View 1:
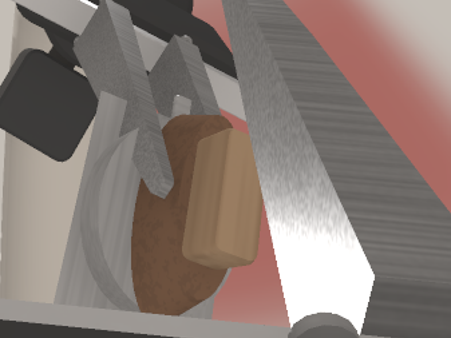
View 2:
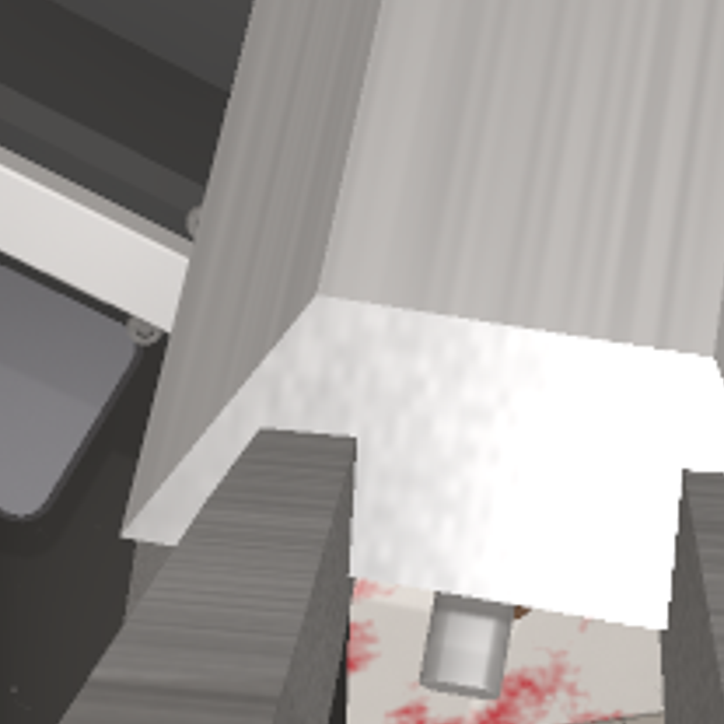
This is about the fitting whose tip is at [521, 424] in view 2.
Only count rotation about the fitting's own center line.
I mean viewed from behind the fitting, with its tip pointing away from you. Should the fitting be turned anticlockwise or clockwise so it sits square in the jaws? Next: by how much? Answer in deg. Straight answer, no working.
anticlockwise, 5°
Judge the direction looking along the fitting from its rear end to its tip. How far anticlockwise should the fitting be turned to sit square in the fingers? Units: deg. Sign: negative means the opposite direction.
5
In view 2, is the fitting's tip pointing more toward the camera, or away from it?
away
